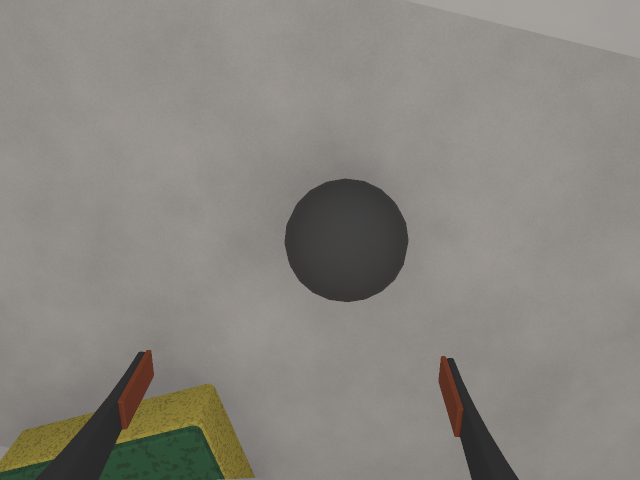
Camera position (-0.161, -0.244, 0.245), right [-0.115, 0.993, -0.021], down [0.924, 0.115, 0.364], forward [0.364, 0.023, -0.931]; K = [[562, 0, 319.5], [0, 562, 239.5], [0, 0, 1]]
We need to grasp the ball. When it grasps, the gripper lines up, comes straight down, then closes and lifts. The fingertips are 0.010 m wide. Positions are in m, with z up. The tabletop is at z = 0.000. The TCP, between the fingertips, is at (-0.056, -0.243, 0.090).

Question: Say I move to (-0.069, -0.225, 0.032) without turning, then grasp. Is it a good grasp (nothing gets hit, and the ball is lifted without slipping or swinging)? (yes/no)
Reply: yes

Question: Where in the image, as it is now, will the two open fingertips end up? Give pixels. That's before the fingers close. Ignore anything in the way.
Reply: (237, 260) and (462, 264)
